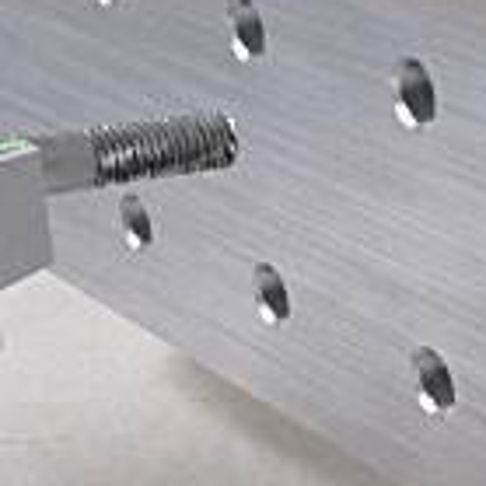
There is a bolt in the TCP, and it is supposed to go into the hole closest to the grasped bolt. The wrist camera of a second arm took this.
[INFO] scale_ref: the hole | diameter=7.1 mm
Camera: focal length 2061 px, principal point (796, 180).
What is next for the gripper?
Swing the bolt's tail end 6 degrees toward the bottom of the picture and 3 degrees further from the camera, pivoting on its tip. Move the bolt 0.9 mm nearer to the camera. Then guide it straight in.
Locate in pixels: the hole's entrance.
(412, 93)
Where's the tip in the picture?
(225, 139)
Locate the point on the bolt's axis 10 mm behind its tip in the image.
(134, 152)
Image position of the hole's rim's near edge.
(430, 89)
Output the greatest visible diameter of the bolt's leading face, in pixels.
57
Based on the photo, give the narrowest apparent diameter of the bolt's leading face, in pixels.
29
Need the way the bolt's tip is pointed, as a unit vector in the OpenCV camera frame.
[0.70, -0.14, 0.70]
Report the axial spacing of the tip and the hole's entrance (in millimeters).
22.2
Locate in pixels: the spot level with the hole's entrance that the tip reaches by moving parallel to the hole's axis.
(407, 92)
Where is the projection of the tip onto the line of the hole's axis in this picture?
(230, 141)
